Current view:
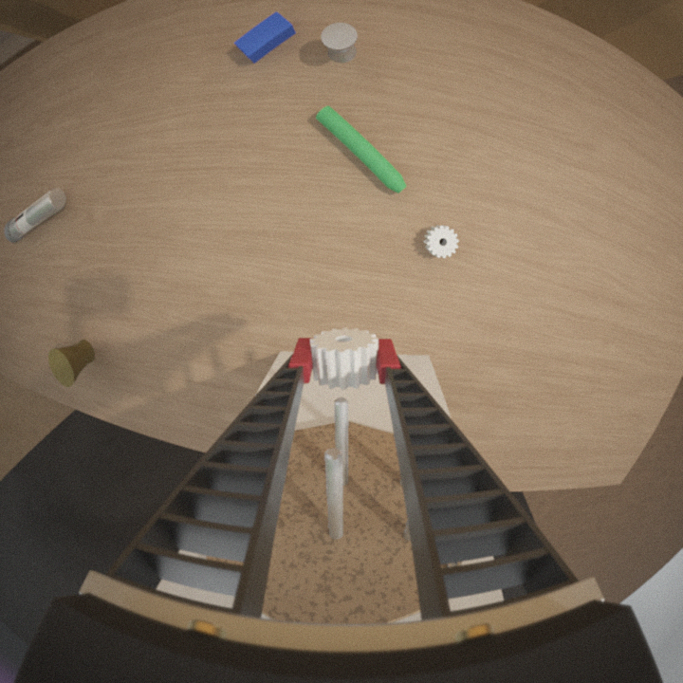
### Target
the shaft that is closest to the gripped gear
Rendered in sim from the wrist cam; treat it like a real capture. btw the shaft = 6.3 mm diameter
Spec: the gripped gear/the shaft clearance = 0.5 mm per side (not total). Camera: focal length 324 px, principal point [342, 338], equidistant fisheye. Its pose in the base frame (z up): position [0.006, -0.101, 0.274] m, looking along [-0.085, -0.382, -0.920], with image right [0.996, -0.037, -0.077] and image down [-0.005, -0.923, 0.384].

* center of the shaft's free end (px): [341, 399]
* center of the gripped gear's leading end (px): [345, 373]
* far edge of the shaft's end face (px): [341, 397]
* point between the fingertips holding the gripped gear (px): [344, 346]
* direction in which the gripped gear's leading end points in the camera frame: [0.05, 0.93, 0.36]
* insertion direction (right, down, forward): [0.00, 0.92, 0.38]
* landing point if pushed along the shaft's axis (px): [345, 395]

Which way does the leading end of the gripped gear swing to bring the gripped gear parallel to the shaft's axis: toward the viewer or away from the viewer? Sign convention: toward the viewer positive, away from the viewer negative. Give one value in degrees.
-2

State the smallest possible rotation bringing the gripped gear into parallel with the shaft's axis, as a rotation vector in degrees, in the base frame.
[2, 0, -2]

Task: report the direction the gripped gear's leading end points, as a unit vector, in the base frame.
[0.01, -1.00, 0.03]

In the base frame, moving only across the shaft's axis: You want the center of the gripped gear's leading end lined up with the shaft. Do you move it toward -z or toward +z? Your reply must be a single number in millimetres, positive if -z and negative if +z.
-4

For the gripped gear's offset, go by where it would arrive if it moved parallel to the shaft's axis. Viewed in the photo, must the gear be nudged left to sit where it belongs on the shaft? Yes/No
Yes

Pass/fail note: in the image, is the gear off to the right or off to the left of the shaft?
Off to the right

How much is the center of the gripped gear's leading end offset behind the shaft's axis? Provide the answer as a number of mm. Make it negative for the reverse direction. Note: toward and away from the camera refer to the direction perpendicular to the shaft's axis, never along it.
4

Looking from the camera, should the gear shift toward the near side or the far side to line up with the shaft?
Near side

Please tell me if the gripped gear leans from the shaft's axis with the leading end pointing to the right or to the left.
right

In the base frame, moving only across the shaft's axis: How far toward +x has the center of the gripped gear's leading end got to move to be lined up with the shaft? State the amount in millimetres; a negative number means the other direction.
-2
